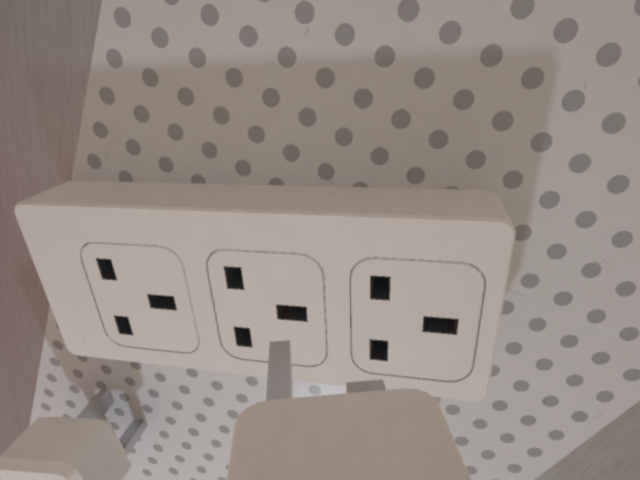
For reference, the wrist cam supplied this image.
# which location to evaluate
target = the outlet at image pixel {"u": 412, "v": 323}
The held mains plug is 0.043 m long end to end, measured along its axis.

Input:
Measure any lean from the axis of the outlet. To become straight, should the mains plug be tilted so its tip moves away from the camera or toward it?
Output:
It should be tilted so its tip moves toward the camera.
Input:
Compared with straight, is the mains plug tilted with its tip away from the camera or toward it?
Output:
It's tilted with its tip away from the camera.
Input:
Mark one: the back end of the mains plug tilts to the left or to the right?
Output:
right
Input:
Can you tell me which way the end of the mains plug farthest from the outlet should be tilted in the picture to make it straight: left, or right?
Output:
Left
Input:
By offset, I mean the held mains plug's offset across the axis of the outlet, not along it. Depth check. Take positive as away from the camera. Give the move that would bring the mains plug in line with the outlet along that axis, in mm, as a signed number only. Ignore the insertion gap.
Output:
+4.9
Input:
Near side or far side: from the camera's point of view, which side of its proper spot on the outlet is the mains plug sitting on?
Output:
Near side
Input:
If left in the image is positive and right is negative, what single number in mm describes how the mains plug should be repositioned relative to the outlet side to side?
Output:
-18.3 mm
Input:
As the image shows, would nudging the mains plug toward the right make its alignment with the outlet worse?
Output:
No
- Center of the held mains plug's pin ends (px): [329, 389]
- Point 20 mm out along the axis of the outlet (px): [413, 373]
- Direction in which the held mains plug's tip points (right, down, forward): [-0.07, -0.41, 0.91]
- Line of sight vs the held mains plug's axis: 44°
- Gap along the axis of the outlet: 34.2 mm
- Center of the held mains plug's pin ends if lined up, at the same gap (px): [413, 420]
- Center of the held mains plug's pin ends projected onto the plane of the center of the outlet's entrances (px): [350, 300]
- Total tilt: 15°
